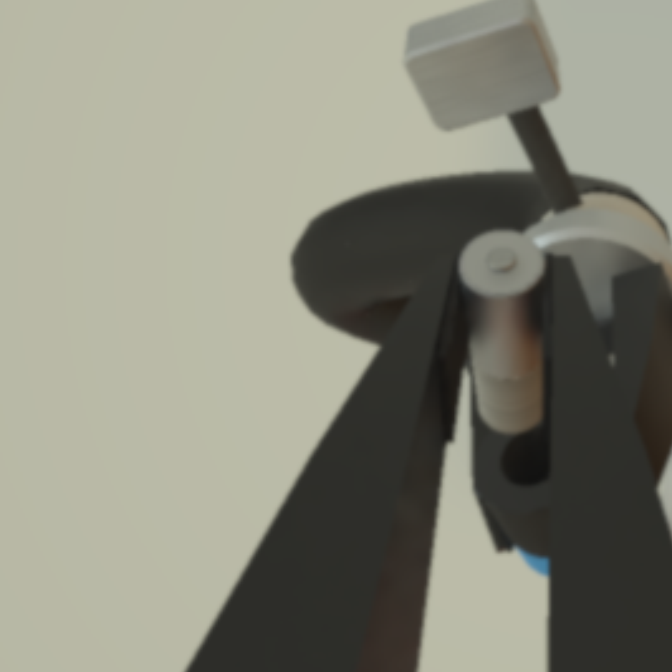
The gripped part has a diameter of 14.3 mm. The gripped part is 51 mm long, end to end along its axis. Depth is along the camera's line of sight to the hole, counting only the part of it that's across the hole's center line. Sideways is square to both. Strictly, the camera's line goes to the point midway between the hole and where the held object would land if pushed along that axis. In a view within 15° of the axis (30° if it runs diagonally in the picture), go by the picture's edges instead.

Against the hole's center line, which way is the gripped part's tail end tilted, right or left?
right
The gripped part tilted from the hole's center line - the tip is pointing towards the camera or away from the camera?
away
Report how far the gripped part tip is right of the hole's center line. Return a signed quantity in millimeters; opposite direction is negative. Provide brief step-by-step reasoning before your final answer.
Tip at (512, 403), hole at (534, 454)
Gap along the axis ≈ 18.6 mm
Pushed straight in, it lands at (541, 453)
Its miss has a component of 7.0 px right
Scale that way ≈ 4.52 px/mm
Offset = 7.0 / 4.52 = 1.5 mm
Answer: 1.5
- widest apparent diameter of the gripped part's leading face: 68 px
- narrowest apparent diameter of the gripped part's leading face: 60 px
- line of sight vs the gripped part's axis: 28 degrees
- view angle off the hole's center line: 41 degrees
